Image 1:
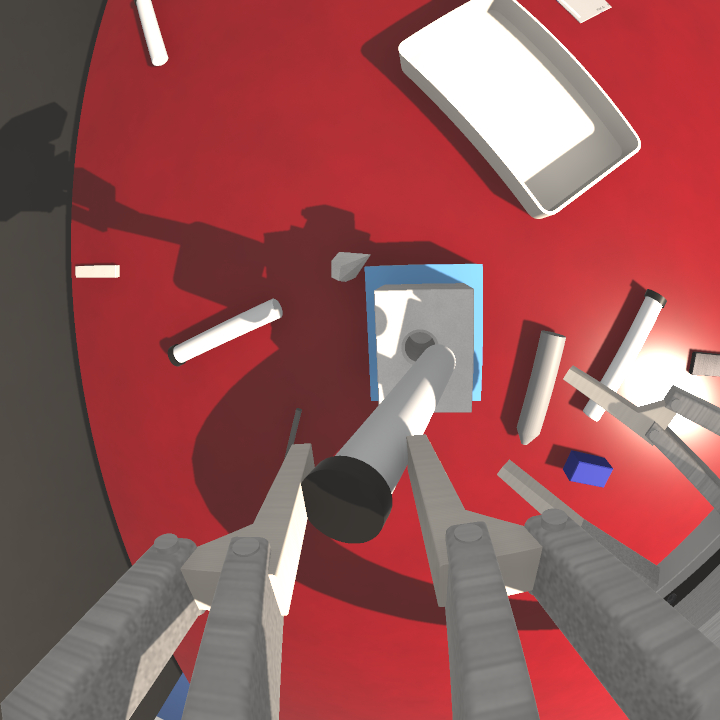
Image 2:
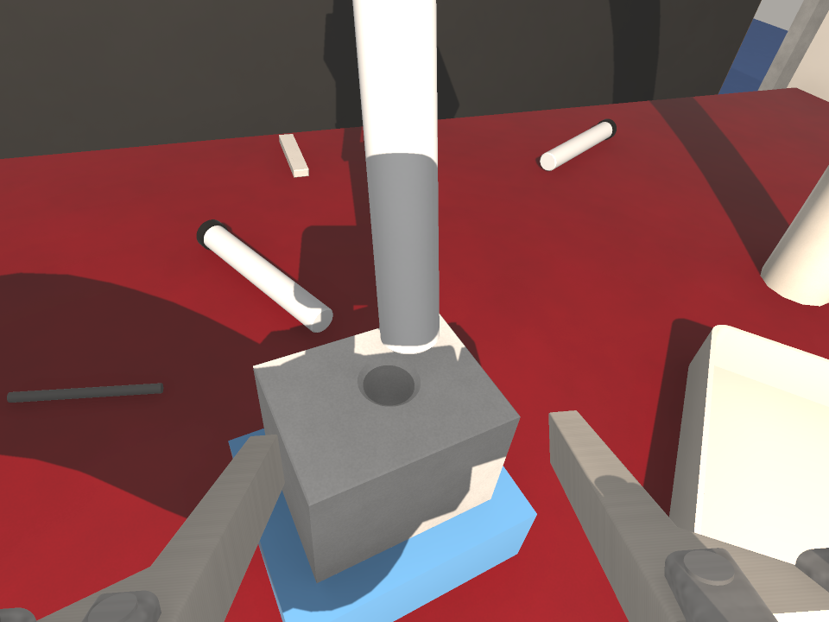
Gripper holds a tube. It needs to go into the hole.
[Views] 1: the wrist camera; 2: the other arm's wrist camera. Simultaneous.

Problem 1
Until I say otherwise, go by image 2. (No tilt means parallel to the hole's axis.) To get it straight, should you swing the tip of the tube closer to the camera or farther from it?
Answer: farther
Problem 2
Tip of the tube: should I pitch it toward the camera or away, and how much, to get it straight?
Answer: Away, 9°
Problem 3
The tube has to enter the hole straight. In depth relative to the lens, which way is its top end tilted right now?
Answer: Away from the lens
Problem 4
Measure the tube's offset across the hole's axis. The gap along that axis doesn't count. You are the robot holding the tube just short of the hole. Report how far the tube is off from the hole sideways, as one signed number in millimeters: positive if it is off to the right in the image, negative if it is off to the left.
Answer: +5 mm
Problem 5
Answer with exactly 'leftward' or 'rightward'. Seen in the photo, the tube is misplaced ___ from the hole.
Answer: rightward
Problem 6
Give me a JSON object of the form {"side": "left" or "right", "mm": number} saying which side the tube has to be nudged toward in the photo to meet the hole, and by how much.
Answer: {"side": "left", "mm": 5}
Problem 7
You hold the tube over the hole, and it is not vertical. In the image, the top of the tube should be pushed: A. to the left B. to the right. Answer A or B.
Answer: B
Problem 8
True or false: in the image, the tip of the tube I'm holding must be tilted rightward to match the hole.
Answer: False
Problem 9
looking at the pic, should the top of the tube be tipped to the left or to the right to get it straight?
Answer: right
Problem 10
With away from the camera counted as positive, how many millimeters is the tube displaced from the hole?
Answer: -8 mm
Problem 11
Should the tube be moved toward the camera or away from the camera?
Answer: away from the camera
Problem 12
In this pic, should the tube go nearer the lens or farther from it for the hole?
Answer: Farther
